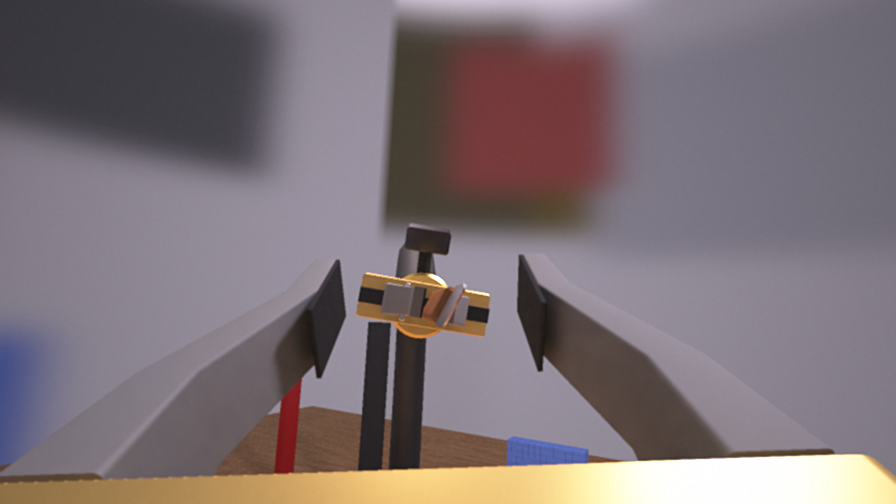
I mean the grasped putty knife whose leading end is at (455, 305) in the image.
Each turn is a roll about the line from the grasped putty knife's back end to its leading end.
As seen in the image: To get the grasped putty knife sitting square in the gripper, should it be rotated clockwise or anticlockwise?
anticlockwise
